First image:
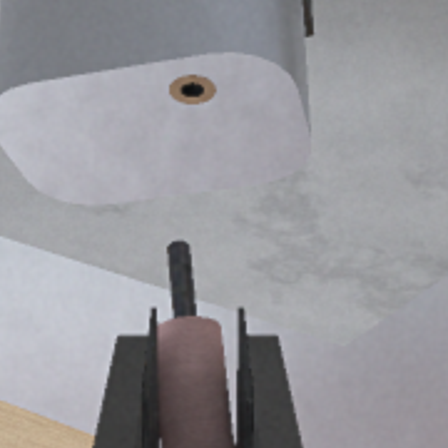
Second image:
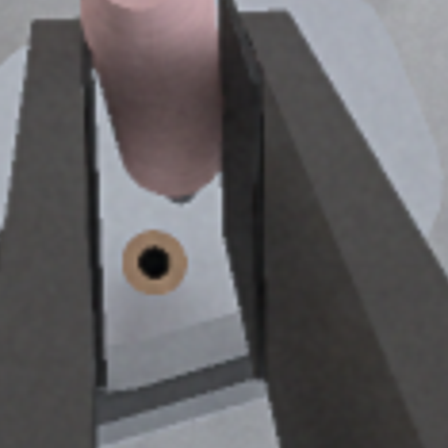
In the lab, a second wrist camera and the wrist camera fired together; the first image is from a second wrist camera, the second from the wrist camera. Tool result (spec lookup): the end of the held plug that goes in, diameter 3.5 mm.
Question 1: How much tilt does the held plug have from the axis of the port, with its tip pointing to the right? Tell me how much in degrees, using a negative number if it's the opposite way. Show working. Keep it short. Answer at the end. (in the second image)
Tip at [181, 188]
30 mm back along its center line: [161, 82]
If it were straight, that would be at [195, 86]
The difference has a component of 33.7 px to the left
At about 12.06 px/mm, that's 33.7 / 12.06 = 2.8 mm
Its back end leans asin(2.8 / 30) = 5° that way, so its tip points to the right
So: 5
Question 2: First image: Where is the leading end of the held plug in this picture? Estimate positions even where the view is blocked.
[178, 244]
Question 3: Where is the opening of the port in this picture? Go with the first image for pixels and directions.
[192, 90]
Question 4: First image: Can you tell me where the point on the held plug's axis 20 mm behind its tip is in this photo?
[190, 369]
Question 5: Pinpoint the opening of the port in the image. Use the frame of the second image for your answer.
[154, 262]
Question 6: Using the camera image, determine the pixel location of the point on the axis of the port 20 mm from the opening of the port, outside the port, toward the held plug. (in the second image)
[158, 217]
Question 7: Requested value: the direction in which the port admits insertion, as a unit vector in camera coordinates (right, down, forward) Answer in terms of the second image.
[0.04, 0.44, 0.90]
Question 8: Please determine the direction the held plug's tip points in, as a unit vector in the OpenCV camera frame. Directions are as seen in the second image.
[0.13, 0.45, 0.88]
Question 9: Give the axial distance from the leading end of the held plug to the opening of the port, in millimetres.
27.9
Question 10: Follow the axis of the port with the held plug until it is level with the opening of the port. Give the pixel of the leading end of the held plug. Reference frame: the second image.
[171, 256]
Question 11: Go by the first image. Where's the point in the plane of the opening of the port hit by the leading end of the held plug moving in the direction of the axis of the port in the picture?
[179, 92]
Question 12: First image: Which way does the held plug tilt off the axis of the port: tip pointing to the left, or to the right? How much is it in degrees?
5 degrees left
